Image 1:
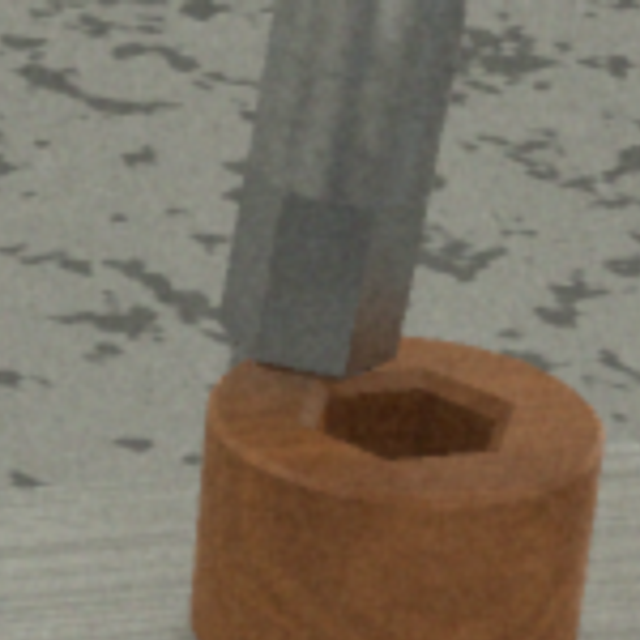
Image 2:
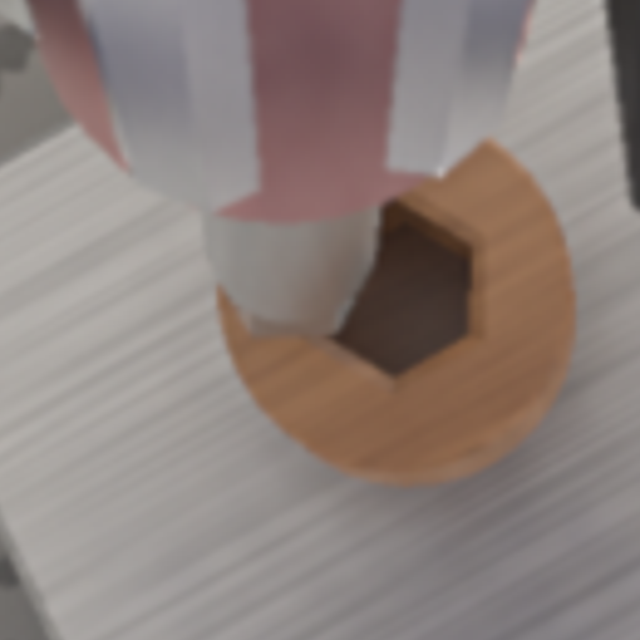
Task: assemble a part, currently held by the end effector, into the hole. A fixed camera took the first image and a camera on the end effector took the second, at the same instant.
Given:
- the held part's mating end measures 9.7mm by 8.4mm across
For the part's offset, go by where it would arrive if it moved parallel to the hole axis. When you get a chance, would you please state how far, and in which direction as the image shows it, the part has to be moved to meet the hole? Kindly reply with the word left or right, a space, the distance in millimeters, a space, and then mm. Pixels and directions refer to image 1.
right 5.7 mm

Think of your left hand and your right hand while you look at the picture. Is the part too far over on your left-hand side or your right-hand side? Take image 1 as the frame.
It's too far over on the left-hand side.

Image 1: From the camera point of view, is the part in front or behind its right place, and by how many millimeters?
Behind, 1.6 mm

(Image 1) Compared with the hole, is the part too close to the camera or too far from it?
Too far

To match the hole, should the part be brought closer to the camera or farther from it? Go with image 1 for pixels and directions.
Closer

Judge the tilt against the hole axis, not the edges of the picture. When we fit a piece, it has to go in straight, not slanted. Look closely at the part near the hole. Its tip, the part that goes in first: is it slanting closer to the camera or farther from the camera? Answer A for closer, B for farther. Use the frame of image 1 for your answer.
A

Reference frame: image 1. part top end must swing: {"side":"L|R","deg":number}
{"side":"L","deg":5.1}

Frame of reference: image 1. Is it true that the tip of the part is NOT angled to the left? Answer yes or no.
no
